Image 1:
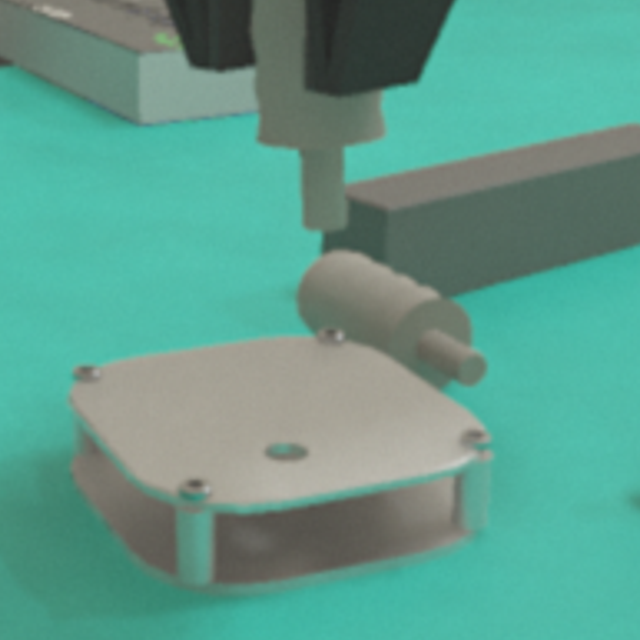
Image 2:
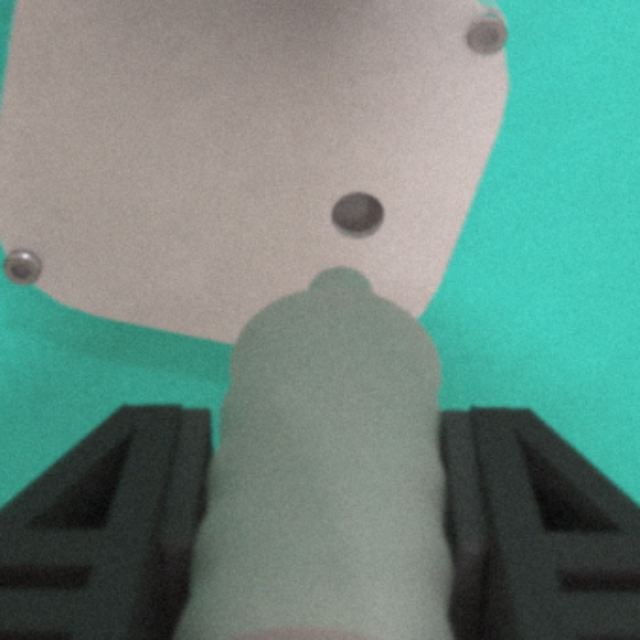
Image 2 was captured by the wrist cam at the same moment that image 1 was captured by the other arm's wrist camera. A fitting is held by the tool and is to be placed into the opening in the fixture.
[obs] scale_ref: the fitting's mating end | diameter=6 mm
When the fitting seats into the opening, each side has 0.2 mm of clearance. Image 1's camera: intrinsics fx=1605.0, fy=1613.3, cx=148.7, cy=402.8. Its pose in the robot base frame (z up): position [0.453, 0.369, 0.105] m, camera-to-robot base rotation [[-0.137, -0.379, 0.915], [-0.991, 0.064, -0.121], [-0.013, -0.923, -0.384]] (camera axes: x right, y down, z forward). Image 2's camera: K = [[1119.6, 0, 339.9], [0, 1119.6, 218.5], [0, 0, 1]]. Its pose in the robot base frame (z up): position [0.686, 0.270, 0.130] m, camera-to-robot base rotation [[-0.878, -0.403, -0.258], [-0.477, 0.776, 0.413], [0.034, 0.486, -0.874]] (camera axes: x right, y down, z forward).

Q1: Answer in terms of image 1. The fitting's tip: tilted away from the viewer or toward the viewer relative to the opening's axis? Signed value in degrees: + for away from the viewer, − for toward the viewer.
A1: -2
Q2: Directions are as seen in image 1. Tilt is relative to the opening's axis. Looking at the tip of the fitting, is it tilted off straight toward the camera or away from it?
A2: Toward
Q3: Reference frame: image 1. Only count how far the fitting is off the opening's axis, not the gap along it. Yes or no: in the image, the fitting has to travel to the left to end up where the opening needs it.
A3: Yes
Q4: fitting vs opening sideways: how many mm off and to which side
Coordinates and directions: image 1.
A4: 4 mm, right
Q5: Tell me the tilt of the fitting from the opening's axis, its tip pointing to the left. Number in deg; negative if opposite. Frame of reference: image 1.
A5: -4
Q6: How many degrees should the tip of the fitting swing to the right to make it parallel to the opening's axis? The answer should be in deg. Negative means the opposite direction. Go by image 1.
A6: -4
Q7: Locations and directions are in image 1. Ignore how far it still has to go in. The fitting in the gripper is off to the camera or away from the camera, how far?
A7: Away from the camera, 8 mm.
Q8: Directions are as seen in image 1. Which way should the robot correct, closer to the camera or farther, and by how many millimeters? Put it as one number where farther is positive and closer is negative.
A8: -8 mm
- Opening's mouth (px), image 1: (286, 452)
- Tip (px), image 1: (324, 226)
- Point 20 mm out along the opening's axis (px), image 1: (289, 314)
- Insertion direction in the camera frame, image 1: [0.01, 0.92, 0.38]
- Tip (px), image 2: (341, 292)
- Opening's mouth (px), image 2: (357, 215)
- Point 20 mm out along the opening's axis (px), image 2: (367, 309)
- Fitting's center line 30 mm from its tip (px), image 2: (323, 537)
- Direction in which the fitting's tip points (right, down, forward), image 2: [0.04, -0.50, 0.86]
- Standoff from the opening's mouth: 30 mm
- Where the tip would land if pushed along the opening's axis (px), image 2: (332, 151)
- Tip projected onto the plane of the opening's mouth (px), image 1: (318, 430)
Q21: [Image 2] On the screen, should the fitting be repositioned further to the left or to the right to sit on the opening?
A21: It should be repositioned further to the right.
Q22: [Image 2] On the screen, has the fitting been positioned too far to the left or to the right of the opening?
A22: It has been positioned too far to the left.
